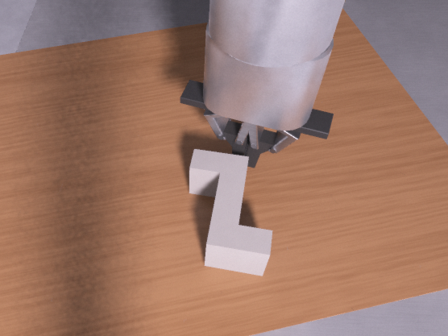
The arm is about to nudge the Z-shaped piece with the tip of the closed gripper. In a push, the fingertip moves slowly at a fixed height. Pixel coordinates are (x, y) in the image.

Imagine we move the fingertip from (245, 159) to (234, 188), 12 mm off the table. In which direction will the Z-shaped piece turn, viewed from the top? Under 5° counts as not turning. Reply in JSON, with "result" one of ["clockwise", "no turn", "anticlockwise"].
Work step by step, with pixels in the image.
In the image, it goes mostly down.
The center of mass is at (227, 210).
The push's line passes through the center of mass.
Pushing down, through the center of mass, slides it with almost no turn.
Answer: {"result": "no turn"}
